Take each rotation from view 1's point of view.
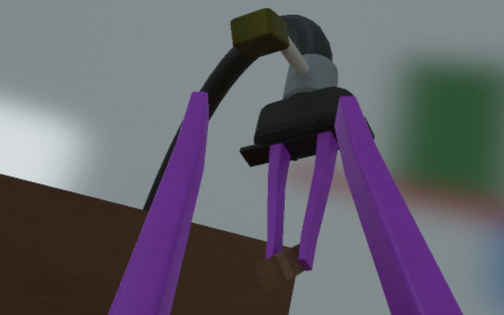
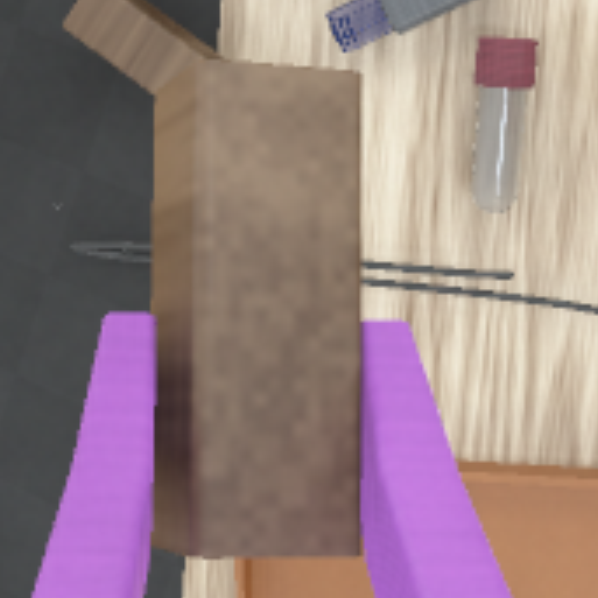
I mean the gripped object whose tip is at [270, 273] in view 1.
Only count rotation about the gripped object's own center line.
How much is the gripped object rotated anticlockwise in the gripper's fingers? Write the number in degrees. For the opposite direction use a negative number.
15.3
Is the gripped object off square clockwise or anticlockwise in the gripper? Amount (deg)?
anticlockwise, 15.3°
